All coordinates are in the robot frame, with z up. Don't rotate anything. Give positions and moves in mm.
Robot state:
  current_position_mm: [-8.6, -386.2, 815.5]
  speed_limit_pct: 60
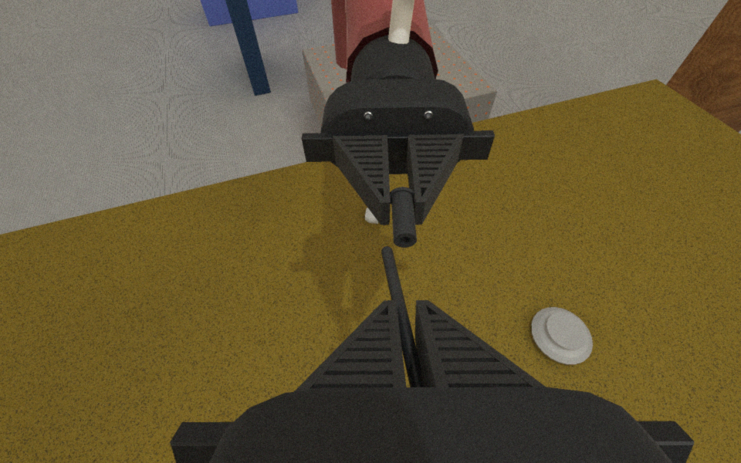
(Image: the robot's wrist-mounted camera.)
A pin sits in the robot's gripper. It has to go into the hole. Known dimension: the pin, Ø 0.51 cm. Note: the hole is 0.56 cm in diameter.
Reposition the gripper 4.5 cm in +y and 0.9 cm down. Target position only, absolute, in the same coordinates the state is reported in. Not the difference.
[-8.6, -341.2, 806.5]
